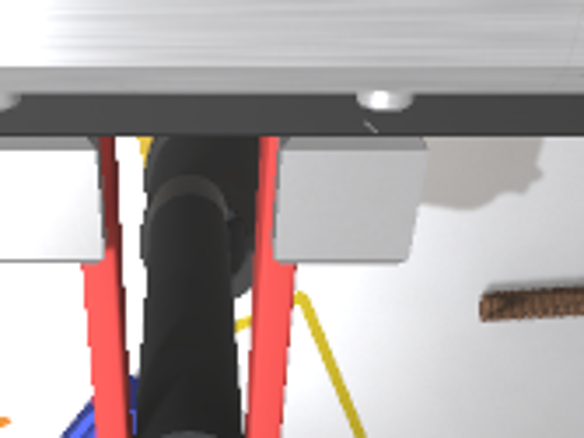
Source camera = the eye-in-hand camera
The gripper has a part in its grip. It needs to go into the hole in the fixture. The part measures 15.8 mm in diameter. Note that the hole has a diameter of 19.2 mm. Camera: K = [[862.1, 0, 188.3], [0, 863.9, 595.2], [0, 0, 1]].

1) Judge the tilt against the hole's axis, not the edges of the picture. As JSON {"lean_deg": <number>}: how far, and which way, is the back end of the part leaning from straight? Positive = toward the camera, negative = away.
{"lean_deg": 2}
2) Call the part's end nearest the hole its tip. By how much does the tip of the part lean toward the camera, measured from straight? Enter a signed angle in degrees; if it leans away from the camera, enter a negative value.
-2°
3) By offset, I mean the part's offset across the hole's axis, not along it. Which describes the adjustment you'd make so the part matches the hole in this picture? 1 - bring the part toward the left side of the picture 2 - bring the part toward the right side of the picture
2
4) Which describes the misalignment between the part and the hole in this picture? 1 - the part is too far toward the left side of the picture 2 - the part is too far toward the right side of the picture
1
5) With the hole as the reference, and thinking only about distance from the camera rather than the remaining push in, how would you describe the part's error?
Closer to the camera than the target
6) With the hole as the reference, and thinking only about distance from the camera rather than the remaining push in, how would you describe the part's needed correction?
Further from the camera
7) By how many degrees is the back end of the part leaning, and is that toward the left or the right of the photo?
3°, toward the right.
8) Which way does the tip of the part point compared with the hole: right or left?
Left
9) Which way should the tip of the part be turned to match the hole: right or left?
Right
